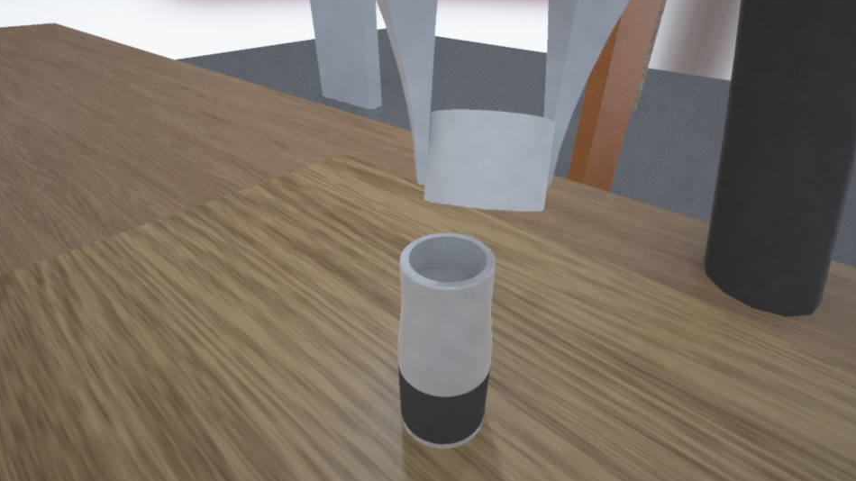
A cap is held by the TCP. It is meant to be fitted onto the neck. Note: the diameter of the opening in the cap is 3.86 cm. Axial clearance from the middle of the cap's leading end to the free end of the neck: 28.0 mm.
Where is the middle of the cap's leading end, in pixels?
(483, 204)
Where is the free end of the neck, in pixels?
(447, 257)
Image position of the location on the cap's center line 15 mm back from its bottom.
(487, 159)
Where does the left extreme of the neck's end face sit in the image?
(402, 254)
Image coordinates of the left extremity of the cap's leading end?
(424, 199)
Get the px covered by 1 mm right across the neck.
2.5
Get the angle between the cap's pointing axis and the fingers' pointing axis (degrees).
7
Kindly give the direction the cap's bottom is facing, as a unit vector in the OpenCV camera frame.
[-0.08, 0.98, 0.20]
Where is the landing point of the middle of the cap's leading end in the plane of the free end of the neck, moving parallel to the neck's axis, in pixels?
(477, 268)
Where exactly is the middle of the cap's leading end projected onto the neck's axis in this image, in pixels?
(450, 194)
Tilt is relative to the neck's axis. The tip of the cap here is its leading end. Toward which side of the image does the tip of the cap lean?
Left
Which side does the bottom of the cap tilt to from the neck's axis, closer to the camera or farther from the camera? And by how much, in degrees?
24° closer
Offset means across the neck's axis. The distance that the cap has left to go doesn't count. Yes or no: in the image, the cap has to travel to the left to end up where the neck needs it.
Yes
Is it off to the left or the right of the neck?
right
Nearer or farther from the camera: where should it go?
farther
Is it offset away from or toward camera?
Toward
